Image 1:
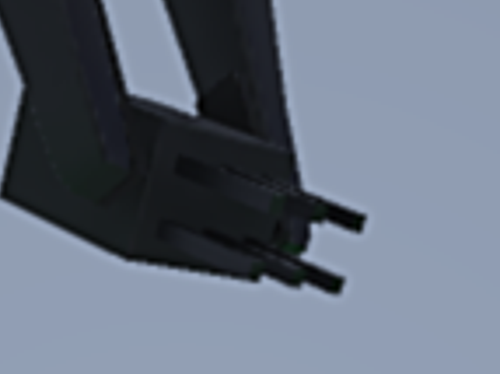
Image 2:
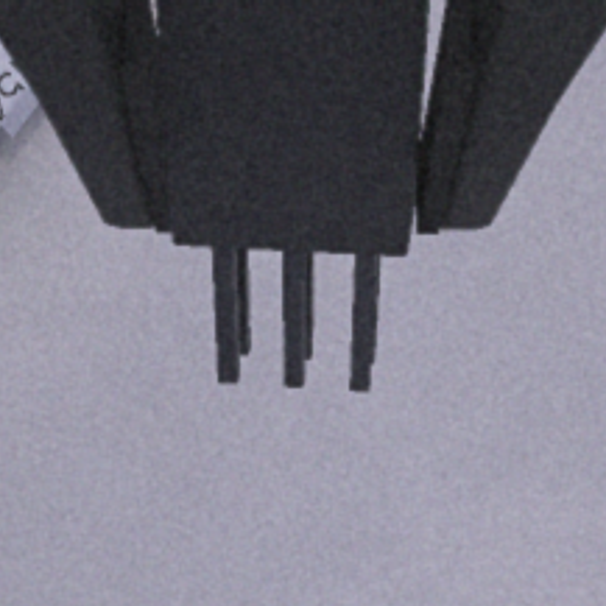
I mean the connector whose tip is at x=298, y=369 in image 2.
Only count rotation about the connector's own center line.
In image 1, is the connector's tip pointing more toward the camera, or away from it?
toward
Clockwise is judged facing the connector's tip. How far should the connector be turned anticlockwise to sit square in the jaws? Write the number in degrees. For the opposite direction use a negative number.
-7
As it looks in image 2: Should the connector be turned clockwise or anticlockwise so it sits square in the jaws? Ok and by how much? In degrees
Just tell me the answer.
anticlockwise, 7 degrees
